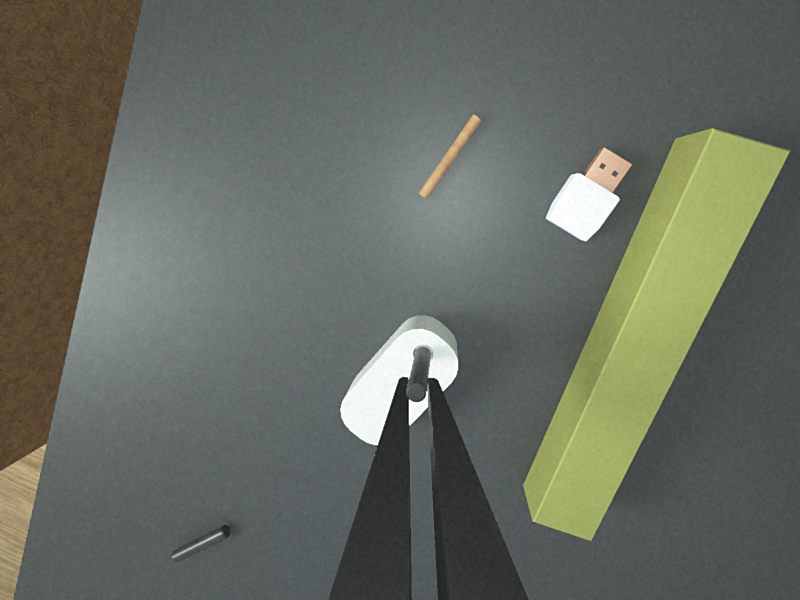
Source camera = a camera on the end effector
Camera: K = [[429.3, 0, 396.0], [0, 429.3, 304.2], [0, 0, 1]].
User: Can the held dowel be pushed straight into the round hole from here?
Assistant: No. Shift the held dowel 0.6 mm away from the viewer. Then guide it straight in.
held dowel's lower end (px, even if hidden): (423, 353)
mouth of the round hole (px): (423, 354)
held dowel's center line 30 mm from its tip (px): (417, 386)
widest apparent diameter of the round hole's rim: 20 px
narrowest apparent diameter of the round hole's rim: 19 px
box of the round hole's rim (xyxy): [413, 344, 433, 363]
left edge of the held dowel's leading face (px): (416, 352)
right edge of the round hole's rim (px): (433, 356)
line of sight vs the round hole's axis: 20 degrees
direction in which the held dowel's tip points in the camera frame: [0.12, -0.23, 0.97]
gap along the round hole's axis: 1.1 mm
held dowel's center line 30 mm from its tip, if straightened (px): (417, 386)
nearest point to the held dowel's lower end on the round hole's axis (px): (422, 355)
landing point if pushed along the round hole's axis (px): (423, 352)
